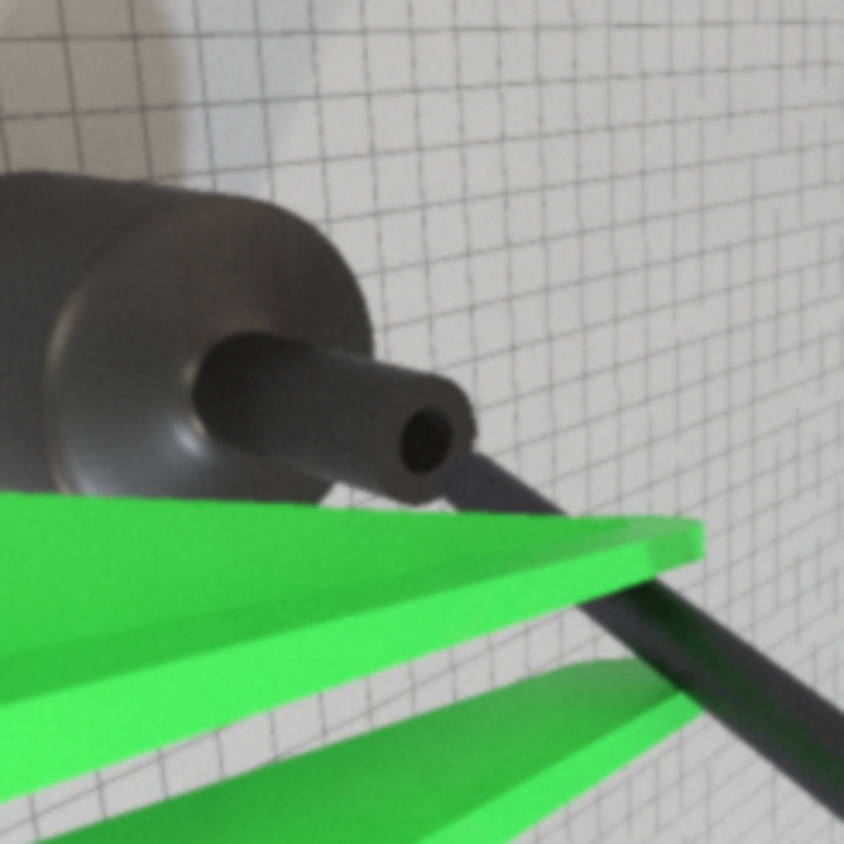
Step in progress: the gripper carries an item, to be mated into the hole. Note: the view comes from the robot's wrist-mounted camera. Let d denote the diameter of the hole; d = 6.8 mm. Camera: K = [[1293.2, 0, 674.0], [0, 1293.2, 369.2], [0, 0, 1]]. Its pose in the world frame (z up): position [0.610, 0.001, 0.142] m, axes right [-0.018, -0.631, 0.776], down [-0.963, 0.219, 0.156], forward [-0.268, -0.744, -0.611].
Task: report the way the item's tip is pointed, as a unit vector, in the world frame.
[0.11, -0.23, -0.97]
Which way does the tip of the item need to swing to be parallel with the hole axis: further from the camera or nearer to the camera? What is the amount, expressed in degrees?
Nearer, 9 deg
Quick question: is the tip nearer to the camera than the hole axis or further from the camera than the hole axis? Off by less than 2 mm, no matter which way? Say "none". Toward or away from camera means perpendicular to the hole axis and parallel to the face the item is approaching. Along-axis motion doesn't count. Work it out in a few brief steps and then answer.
Tip at (468,480), hole at (426,440)
Gap along the axis ≈ 11.8 mm
Pushed straight in, it lands at (384,454)
Its miss has a component of 35.1 px nearer to the camera
Scale that way ≈ 7.79 px/mm
Offset = 35.1 / 7.79 = 4.5 mm
Final answer: Nearer
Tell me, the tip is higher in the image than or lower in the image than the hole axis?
Lower
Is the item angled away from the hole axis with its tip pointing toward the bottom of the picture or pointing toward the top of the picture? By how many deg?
Up, 12 deg
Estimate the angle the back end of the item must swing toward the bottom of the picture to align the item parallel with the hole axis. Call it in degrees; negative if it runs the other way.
-12
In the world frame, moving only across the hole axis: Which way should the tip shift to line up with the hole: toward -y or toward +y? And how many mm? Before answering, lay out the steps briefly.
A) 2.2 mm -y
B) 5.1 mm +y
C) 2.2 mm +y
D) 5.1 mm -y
Move toward the bottom of the picture ≈ -2.4 mm, along [-0.88, 0.47, 0.00]
Move further from the camera ≈ 4.5 mm, along [-0.47, -0.88, 0.00]
y: -2.4 × 0.47 + 4.5 × -0.88 = -5.1 mm
Final answer: D
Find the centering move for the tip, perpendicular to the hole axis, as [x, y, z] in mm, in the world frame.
[0.0, -5.1, 0.0]
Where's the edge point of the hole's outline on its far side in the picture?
(450,448)
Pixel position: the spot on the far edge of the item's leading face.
(492,488)
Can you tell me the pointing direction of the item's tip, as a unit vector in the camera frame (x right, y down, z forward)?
[-0.61, -0.31, 0.73]
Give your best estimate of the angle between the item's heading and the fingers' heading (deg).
68 deg
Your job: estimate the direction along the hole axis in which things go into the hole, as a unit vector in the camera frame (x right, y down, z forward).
[-0.78, -0.16, 0.61]
